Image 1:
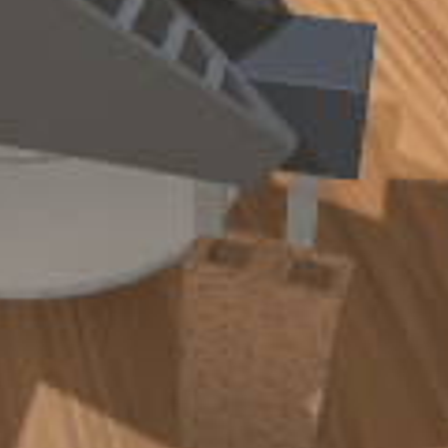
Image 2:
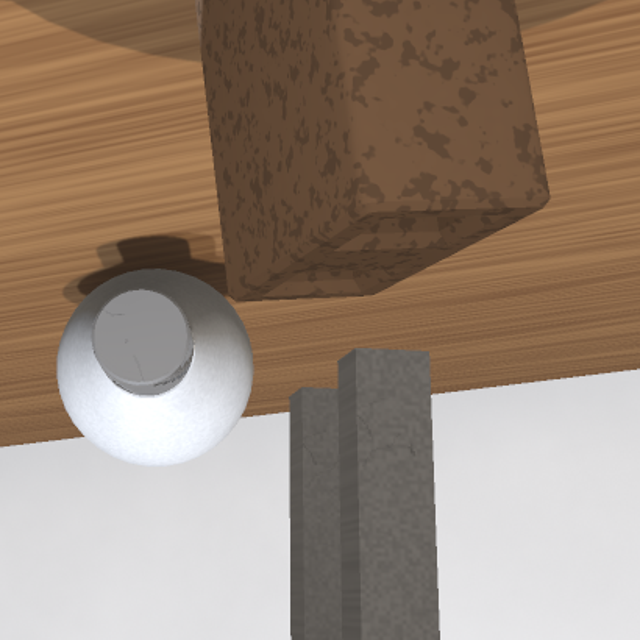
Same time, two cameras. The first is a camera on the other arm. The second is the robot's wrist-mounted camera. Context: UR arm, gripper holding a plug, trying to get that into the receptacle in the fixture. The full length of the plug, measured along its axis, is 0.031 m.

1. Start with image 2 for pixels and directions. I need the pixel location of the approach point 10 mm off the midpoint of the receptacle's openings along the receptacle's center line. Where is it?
[396, 437]
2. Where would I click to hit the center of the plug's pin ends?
[352, 376]
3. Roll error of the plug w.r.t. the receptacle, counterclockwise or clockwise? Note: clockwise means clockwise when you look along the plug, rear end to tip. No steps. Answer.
counterclockwise
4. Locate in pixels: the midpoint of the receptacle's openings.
[371, 260]
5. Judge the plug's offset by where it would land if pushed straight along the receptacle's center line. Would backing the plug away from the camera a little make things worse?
No
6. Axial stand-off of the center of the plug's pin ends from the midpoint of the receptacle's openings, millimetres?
6.7 mm
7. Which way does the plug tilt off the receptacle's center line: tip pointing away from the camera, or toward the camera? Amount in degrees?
away, 3°
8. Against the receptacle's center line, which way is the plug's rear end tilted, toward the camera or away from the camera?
toward
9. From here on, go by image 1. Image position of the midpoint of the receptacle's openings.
[270, 260]
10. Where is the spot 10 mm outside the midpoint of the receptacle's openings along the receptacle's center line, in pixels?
[276, 203]
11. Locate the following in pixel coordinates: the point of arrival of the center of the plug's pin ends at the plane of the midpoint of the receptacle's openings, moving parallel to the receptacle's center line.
[251, 269]
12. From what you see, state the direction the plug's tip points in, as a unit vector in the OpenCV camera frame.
[0.05, 0.54, 0.84]
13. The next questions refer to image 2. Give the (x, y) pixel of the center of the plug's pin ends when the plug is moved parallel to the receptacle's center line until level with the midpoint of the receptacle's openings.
[335, 254]
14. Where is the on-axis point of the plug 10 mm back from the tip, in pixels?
[355, 569]
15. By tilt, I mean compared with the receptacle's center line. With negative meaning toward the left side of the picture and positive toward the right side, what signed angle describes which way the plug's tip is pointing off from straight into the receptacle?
+6°
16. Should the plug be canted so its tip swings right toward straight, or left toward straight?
Left
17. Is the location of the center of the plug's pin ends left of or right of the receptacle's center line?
left
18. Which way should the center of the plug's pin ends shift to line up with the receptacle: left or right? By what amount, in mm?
right, 1.9 mm
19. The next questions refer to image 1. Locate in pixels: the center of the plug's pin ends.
[255, 231]
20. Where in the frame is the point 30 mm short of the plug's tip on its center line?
[261, 50]
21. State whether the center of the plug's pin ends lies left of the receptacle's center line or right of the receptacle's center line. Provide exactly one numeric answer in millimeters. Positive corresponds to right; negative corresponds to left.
-2.5
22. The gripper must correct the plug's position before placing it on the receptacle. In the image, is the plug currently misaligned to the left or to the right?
To the left
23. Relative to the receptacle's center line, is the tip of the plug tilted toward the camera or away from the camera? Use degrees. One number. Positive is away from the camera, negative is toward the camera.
7
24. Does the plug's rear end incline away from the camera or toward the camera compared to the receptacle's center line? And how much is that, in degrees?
toward, 7°
